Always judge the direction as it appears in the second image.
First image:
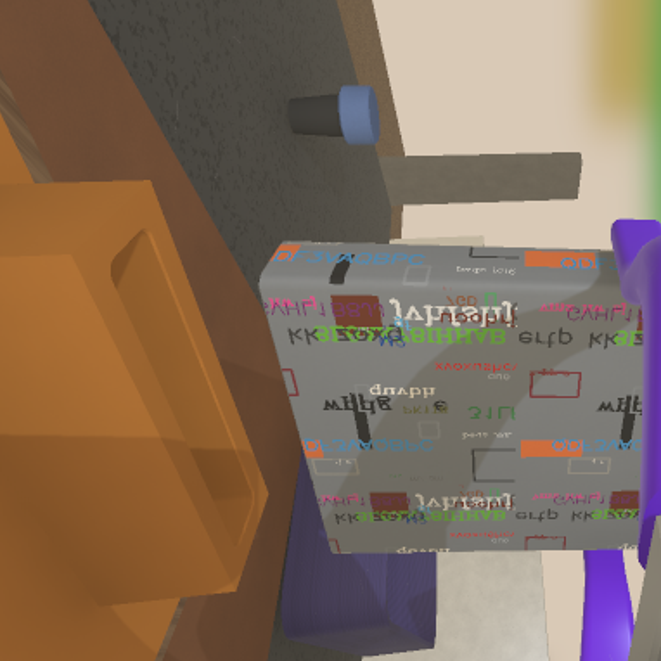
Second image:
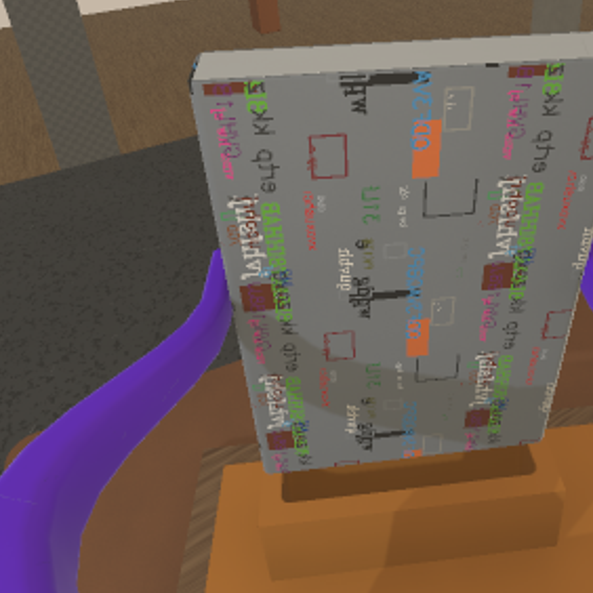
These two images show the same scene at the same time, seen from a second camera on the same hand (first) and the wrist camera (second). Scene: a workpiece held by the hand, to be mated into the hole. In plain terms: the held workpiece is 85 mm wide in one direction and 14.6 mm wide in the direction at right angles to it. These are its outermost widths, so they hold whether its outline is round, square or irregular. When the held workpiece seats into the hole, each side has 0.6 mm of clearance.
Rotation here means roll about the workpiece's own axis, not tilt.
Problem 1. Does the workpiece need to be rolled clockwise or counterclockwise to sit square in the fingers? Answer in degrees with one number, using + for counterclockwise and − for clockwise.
-3
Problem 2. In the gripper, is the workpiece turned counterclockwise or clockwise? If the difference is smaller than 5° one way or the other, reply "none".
none
